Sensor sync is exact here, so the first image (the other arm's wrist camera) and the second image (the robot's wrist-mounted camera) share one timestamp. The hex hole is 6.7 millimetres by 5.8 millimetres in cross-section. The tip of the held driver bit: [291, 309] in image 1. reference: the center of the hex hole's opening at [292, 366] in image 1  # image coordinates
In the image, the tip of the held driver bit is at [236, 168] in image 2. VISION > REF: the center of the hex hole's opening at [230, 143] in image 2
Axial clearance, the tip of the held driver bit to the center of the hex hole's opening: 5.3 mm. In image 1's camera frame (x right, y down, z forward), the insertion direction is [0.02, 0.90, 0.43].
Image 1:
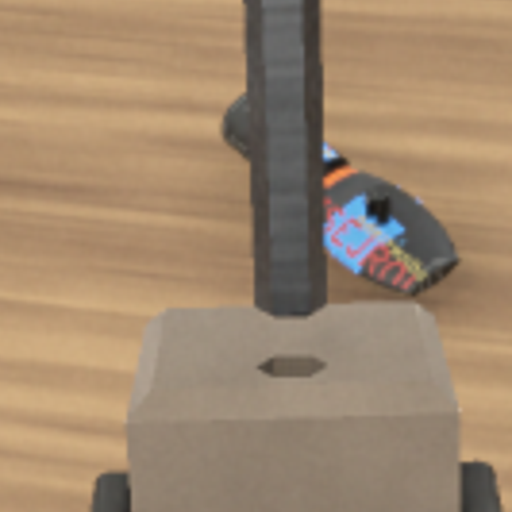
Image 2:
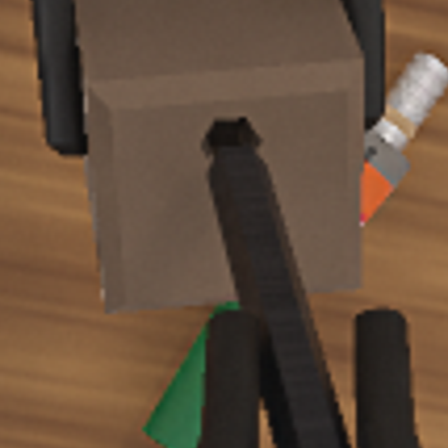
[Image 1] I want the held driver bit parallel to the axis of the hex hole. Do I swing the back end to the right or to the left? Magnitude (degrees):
0°
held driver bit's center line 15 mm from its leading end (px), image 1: [286, 140]
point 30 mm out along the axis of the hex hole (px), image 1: [282, 23]
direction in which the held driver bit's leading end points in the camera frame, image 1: [0.02, 0.90, 0.43]
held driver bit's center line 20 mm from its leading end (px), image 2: [264, 269]
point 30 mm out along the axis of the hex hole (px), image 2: [272, 294]
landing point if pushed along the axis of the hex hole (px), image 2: [230, 144]
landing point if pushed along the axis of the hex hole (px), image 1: [292, 366]
